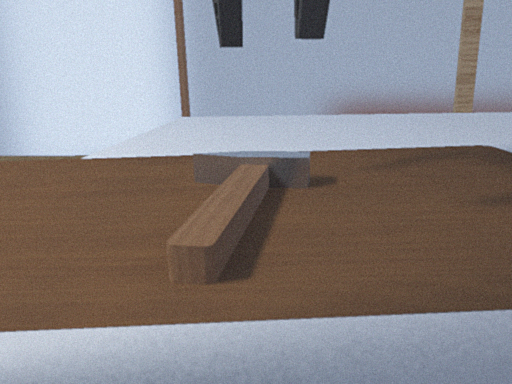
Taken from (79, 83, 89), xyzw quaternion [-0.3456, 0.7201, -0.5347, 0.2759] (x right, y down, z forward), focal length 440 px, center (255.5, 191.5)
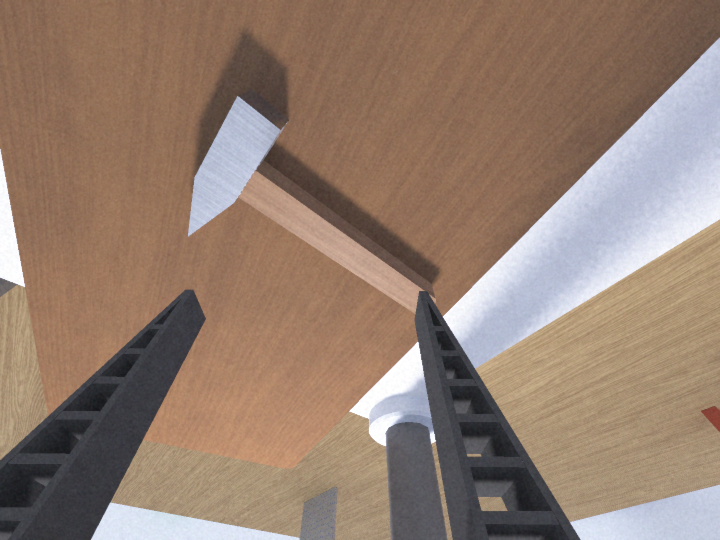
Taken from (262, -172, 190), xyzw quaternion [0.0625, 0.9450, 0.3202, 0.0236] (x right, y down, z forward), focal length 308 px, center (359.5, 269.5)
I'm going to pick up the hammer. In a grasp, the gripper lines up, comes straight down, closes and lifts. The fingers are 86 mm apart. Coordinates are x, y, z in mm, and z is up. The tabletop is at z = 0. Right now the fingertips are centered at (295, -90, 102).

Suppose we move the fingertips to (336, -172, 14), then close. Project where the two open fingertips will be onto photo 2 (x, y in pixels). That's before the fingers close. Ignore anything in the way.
(116, 59) and (298, 60)

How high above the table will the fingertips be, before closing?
14 mm

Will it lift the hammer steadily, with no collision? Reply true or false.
false

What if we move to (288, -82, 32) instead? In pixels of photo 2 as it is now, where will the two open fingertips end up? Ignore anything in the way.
(265, 231) and (410, 232)

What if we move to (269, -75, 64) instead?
(291, 270) and (457, 271)

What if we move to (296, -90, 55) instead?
(235, 242) and (401, 243)

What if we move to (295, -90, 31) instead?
(250, 220) and (399, 220)
